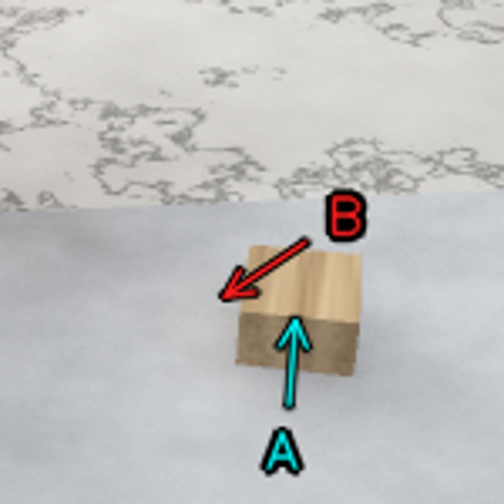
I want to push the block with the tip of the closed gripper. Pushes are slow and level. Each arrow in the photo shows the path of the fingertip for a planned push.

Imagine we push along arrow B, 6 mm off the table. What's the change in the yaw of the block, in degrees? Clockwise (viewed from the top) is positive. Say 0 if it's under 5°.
-38
